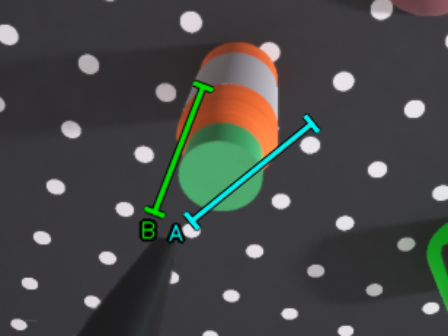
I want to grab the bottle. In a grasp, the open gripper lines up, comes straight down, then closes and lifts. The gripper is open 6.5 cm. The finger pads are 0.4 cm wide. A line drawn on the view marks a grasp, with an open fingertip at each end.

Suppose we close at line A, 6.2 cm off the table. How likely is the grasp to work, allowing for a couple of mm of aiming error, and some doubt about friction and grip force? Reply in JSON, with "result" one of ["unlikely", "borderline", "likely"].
{"result": "unlikely"}
